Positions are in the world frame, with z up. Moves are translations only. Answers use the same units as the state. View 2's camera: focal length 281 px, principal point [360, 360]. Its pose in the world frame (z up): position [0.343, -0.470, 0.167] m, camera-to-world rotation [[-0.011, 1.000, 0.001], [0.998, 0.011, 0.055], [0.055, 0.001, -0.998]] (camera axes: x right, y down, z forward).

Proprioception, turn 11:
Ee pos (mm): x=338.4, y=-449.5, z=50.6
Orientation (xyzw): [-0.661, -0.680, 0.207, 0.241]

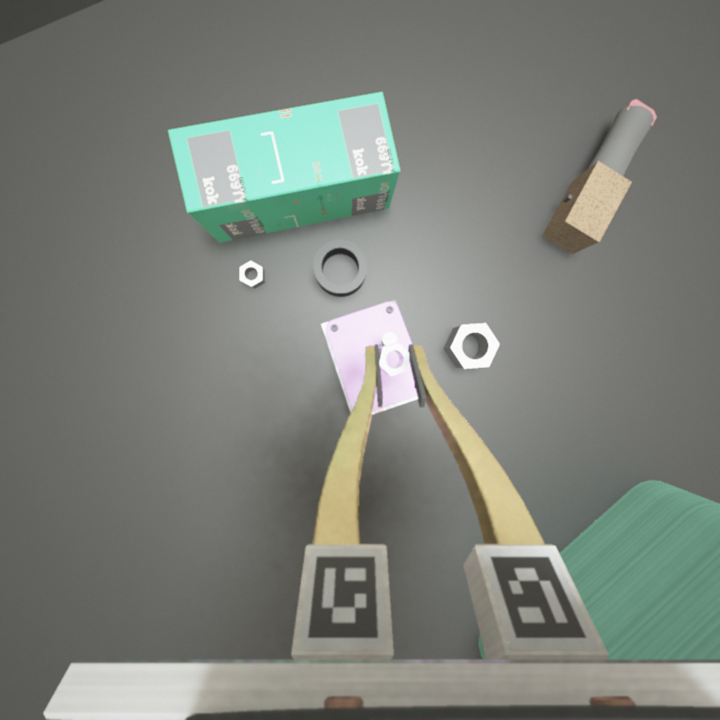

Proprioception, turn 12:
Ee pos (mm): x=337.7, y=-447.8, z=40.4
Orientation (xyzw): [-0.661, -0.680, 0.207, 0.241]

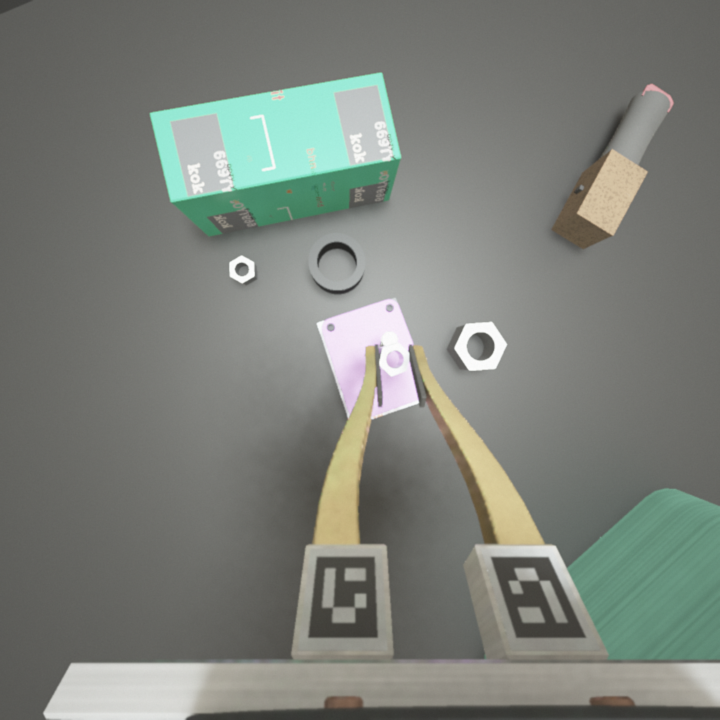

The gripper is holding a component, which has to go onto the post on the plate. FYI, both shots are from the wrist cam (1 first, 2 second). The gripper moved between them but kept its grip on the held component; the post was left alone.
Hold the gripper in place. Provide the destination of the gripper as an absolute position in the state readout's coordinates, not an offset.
x=337.7, y=-447.8, z=40.4
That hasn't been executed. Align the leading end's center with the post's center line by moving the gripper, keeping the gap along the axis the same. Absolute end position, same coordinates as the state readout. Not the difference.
x=327.5, y=-447.3, z=38.8
